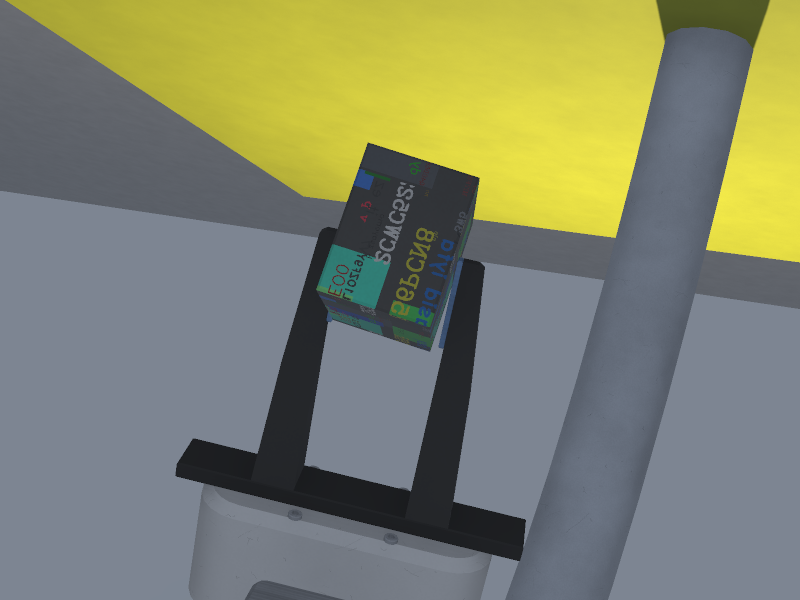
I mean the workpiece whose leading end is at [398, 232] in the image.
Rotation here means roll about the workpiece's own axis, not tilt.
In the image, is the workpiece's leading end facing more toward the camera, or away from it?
Toward
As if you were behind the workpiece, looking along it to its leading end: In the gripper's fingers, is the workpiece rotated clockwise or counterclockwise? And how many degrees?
Counterclockwise, 5°
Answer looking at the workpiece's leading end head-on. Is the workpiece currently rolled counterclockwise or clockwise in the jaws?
Clockwise
